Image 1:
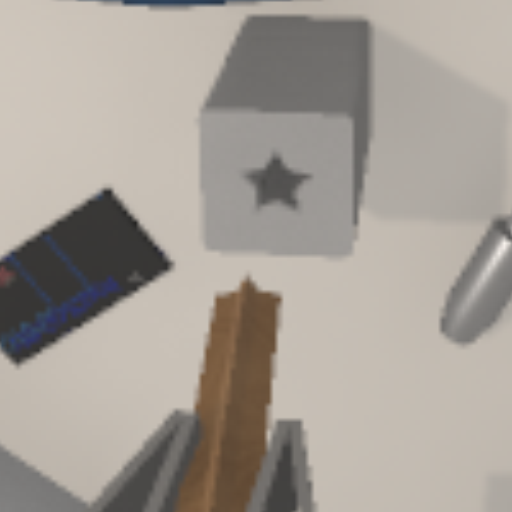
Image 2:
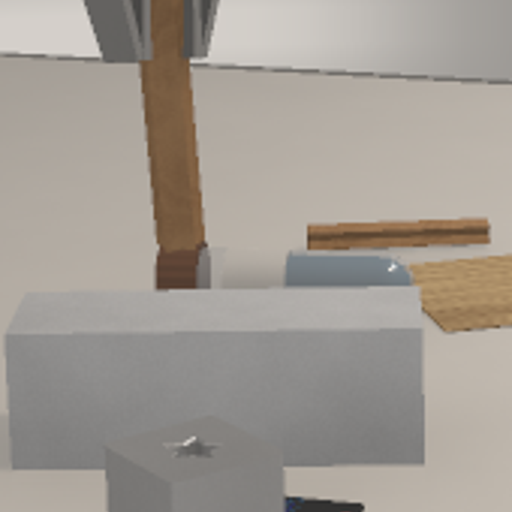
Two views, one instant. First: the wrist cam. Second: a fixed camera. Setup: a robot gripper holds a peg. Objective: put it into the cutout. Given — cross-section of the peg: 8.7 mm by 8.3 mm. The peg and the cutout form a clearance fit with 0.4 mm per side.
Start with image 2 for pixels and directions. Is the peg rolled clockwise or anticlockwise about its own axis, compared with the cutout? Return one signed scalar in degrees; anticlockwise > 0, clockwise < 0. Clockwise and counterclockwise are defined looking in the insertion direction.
3
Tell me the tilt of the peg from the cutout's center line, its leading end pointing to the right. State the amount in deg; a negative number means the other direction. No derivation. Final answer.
3
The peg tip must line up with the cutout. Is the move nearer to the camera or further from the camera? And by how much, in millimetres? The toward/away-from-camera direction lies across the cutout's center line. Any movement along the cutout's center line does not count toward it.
0 mm
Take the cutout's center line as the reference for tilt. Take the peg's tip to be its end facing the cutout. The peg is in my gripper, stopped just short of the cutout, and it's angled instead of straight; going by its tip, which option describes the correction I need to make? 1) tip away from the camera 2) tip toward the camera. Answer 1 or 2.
2
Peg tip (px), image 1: (249, 303)
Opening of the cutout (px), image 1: (276, 185)
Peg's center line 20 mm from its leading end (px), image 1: (238, 382)
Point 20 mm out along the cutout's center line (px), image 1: (260, 241)
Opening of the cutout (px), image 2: (193, 448)
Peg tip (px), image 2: (180, 245)
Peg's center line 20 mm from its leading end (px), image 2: (171, 137)
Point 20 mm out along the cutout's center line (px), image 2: (189, 343)
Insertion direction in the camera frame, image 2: [0.02, 0.97, 0.23]
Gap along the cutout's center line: 38 mm
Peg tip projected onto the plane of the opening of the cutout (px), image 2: (188, 449)
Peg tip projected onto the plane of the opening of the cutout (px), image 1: (282, 186)
